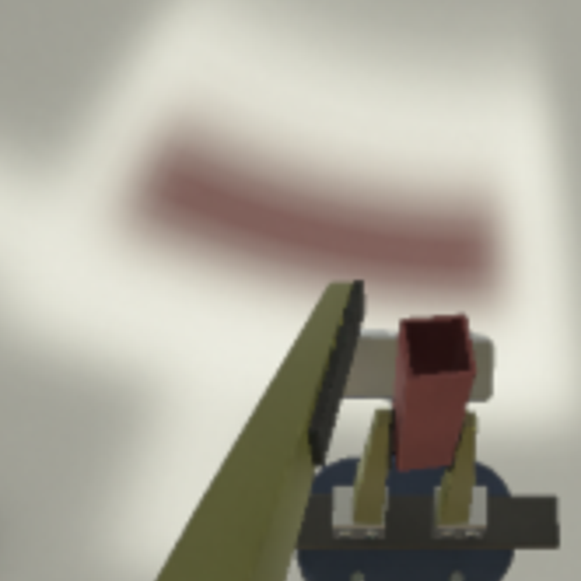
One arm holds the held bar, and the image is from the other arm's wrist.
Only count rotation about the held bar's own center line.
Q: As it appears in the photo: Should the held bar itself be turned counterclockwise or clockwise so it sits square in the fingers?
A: clockwise

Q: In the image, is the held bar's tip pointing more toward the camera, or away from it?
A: toward
